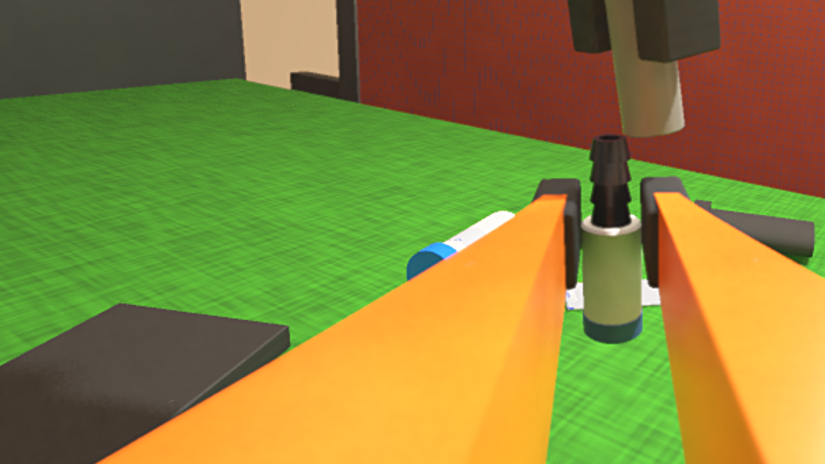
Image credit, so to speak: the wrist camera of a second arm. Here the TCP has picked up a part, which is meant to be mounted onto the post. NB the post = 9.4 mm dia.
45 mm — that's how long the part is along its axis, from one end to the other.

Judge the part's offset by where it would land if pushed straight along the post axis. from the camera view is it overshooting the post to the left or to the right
to the right
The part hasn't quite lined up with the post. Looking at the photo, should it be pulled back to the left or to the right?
It should be pulled back to the left.
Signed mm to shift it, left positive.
9.7 mm
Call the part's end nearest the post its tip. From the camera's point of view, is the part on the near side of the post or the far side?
The far side.
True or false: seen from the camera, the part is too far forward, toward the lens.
False
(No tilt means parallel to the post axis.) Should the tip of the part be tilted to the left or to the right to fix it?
The tip should be tilted to the left.
